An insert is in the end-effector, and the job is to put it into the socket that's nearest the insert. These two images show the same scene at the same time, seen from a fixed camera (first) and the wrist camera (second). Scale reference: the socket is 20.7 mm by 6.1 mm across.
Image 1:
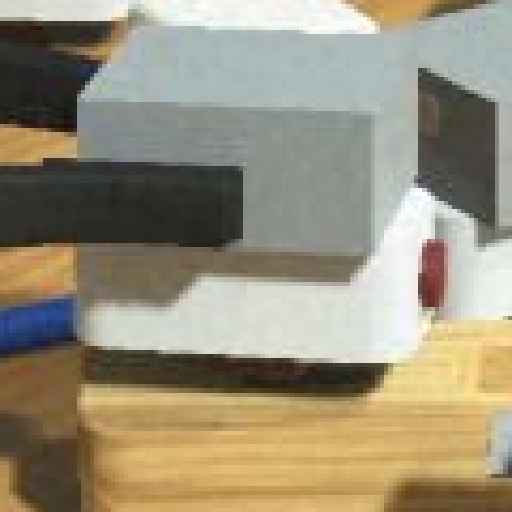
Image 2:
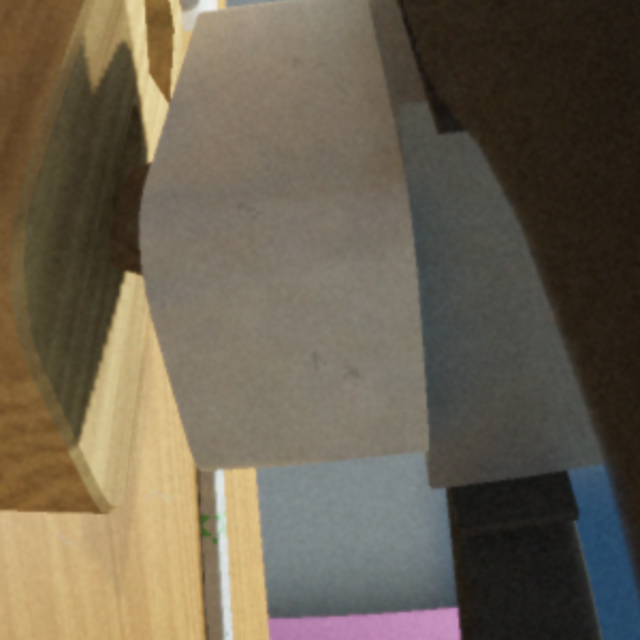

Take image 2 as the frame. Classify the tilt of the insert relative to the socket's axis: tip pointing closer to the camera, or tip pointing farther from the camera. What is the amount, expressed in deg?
1.5° farther
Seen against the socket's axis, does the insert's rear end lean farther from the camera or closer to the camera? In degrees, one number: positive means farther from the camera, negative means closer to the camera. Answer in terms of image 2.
-1.5
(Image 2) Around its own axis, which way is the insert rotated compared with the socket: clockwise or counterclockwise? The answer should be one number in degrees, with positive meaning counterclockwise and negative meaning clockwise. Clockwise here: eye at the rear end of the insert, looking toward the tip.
-11.9
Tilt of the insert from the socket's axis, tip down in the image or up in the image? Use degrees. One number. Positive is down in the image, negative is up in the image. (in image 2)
2.9
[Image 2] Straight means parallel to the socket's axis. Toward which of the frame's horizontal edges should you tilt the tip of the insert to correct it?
Toward the top edge
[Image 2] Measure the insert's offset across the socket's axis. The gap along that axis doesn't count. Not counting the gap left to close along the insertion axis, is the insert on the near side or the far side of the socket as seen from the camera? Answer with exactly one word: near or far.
near
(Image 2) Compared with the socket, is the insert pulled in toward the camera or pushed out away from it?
Pulled in
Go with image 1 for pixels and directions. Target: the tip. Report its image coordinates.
(254, 373)
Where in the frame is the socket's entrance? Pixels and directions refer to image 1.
(306, 377)
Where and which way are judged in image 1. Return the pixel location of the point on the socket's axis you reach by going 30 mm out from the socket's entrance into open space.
(302, 201)
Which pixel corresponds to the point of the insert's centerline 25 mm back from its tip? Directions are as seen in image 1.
(252, 223)
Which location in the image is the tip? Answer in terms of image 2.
(123, 217)
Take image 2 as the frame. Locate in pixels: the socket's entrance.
(128, 171)
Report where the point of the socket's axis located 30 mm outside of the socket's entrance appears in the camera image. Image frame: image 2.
(400, 154)
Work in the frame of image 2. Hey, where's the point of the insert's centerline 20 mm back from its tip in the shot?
(316, 196)
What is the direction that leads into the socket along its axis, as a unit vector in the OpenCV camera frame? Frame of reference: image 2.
[-1.00, 0.07, 0.04]
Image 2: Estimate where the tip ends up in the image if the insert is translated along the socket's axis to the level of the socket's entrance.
(116, 217)
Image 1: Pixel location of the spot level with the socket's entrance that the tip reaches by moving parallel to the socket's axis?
(255, 377)
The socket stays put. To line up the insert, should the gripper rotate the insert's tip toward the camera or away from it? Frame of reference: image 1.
Rotate the tip 3.1° away from the camera.
